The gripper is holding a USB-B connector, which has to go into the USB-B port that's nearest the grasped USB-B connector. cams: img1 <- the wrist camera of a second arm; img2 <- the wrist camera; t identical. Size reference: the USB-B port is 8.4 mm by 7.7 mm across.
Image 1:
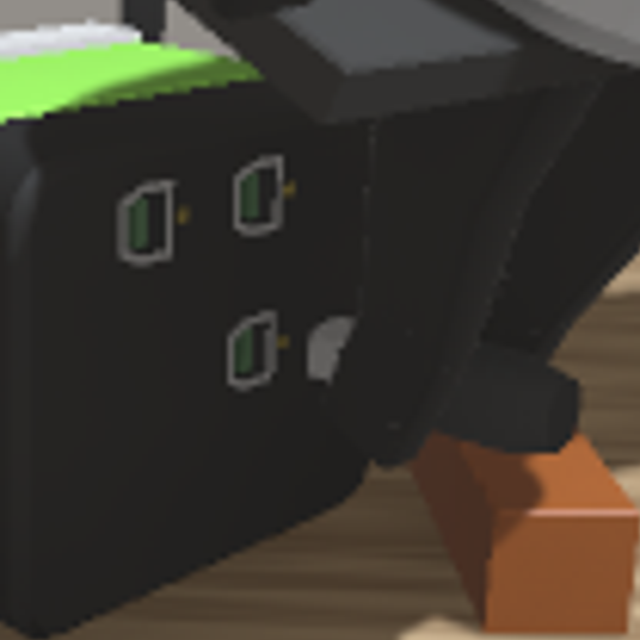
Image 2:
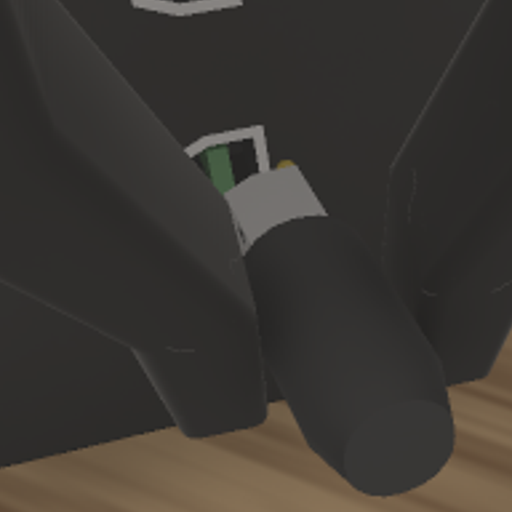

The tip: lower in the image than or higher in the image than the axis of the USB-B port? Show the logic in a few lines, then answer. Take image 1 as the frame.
Tip at [322, 349], USB-B port at [250, 352]
Gap along the axis ≈ 11.1 mm
Pushed straight in, it lands at [262, 329]
Its miss has a component of 25.1 px toward the top of the picture
Scale that way ≈ 6.97 px/mm
Offset = 25.1 / 6.97 = 3.6 mm
Answer: Higher
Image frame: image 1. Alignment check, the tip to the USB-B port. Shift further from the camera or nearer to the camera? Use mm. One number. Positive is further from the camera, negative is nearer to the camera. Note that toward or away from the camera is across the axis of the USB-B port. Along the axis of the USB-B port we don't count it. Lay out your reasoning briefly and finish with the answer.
Image 1: tip at [322, 349], USB-B port at [250, 352]
Image 2: tip at [264, 209], USB-B port at [223, 180]
Let g be the gap along the axis, d the offset away from image 1's camera, and s the offset downward in image 1
s ≈ -3.6 mm
In image 1 it looks 9.3 mm out along the axis: 0.79 g + 0.61 d + 0.01 s = 9.3
In image 2 it looks 2.7 mm across the axis (right is positive): 0.84 d - 0.54 s = 2.7
Solving: g = 11.1 mm, d = 0.9 mm
Answer: -0.9
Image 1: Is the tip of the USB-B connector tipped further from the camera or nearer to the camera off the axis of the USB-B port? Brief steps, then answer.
If it were straight, the USB-B connector would be seen about 55° from end-on
It's seen about 58° from end-on
Its rear end leans 58 - 55 = 3° further from the camera, so its tip points nearer to the camera
Answer: Nearer
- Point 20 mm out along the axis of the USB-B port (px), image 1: [361, 389]
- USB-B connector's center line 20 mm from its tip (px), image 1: [447, 383]
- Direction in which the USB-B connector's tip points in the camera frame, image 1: [-0.76, -0.20, 0.62]
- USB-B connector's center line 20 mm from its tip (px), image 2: [330, 326]
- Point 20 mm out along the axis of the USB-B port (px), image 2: [265, 291]
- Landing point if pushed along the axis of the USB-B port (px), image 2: [240, 151]
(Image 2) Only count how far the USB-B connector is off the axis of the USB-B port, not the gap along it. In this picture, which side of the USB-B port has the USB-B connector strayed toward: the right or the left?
It has strayed toward the right.
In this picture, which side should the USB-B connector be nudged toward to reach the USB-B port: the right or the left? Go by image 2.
It should be nudged toward the left.
